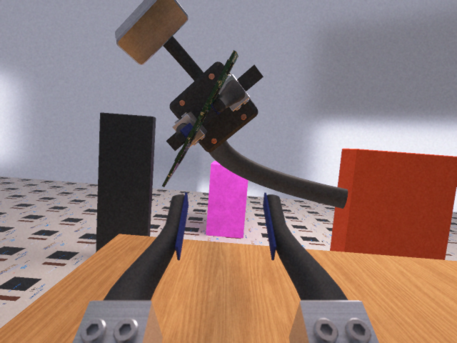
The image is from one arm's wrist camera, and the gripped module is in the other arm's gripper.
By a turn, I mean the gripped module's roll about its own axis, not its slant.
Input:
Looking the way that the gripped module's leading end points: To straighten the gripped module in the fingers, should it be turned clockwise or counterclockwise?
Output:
Counterclockwise

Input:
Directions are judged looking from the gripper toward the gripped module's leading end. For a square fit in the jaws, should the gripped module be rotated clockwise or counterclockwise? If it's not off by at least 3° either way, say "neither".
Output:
Counterclockwise

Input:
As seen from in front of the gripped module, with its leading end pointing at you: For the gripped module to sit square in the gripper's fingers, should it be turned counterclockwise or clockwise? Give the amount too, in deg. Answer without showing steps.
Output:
Clockwise, 21°

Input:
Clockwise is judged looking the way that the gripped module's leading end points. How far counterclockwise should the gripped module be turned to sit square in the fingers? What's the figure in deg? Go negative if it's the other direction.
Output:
21
